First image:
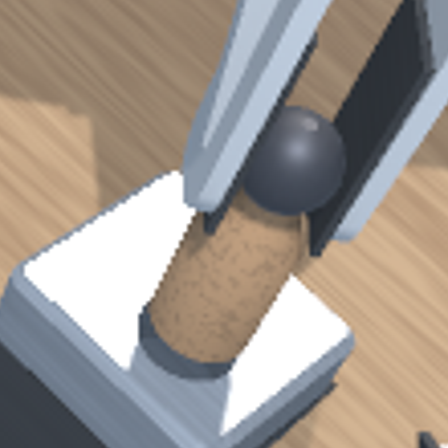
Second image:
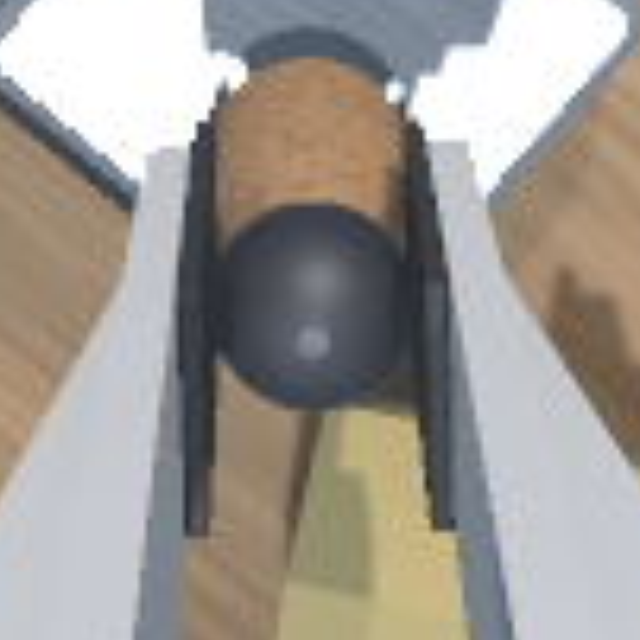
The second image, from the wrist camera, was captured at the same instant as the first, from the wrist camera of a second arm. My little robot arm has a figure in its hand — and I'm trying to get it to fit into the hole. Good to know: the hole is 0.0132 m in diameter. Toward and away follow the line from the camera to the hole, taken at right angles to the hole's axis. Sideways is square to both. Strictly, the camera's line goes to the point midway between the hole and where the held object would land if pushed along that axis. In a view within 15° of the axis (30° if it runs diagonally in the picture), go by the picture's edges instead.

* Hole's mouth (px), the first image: [188, 336]
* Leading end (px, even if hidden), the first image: [199, 320]
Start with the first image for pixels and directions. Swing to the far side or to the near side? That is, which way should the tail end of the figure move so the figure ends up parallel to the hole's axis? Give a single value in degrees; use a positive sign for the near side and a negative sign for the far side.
-0.3
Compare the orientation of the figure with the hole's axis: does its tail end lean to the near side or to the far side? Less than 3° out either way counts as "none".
none
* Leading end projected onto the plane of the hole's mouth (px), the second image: [307, 134]
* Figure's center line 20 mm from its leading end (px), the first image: [260, 213]
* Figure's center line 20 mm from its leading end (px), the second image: [311, 253]
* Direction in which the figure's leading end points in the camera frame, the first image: [-0.26, 0.58, 0.77]
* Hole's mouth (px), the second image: [308, 124]
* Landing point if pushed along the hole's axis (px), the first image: [188, 340]
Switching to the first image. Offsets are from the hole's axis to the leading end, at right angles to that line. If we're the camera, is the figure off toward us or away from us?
toward us
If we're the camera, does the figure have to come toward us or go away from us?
away from us
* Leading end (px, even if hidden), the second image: [308, 152]
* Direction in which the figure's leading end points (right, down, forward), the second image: [0.02, -0.22, 0.98]
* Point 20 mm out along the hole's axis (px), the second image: [311, 217]
